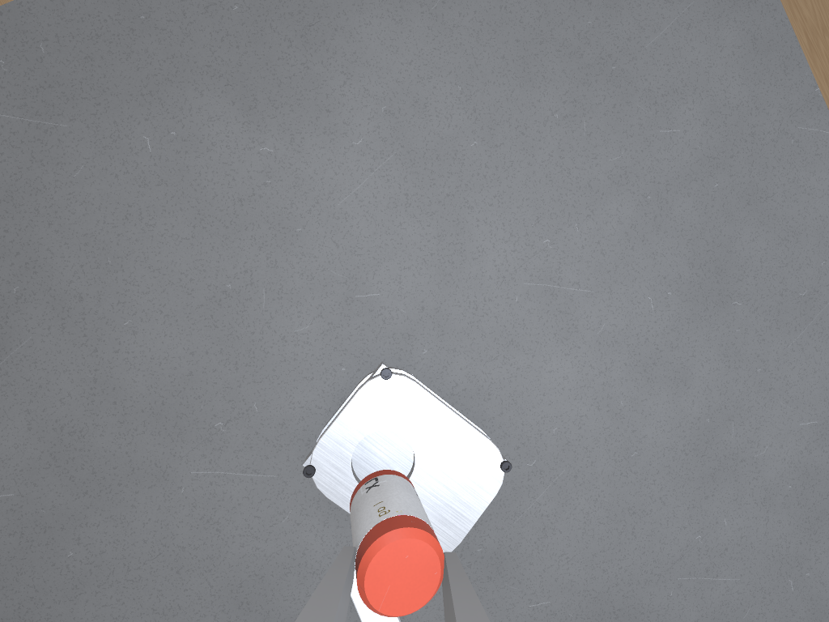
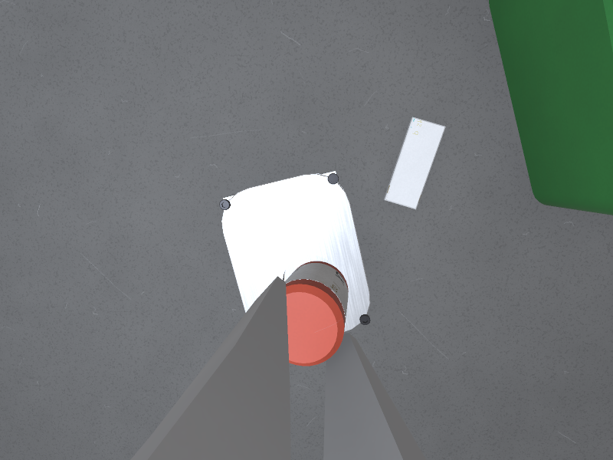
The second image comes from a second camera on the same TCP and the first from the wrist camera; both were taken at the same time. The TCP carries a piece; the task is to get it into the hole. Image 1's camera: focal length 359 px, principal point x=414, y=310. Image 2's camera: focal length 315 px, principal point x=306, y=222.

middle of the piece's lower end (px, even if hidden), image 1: x=382, y=500
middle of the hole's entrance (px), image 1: x=383, y=462
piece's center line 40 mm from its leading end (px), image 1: x=402, y=571
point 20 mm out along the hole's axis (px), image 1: x=384, y=482
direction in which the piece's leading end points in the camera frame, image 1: [-0.23, -0.02, 0.97]
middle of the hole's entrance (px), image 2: x=311, y=282
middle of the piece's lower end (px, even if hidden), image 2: x=318, y=290
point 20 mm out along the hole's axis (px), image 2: x=308, y=297
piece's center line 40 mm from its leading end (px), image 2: x=302, y=325
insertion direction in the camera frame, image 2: [0.08, -0.15, 0.98]
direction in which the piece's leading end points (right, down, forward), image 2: [0.16, -0.07, 0.98]
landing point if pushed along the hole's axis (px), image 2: x=320, y=274
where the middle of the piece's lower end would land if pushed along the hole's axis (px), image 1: x=381, y=475

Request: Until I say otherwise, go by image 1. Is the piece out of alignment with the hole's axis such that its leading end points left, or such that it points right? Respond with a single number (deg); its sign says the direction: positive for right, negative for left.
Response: -6.6

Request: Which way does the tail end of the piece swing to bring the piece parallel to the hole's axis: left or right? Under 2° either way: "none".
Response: left

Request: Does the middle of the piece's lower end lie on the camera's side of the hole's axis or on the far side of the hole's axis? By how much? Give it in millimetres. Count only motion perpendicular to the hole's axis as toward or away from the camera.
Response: far side, 6.3 mm

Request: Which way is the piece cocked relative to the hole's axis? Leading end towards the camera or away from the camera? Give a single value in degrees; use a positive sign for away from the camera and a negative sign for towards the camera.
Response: -1.1

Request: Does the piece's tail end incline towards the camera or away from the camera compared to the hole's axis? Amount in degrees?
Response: away, 1.1°

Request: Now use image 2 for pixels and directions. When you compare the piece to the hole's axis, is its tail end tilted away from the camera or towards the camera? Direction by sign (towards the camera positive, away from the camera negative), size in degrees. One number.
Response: 3.9

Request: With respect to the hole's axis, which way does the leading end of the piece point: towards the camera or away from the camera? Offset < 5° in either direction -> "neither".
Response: neither
